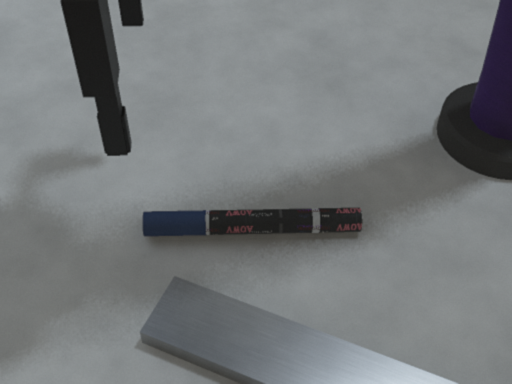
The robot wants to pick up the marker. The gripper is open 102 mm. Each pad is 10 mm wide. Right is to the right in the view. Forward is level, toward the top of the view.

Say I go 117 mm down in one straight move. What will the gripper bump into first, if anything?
The table
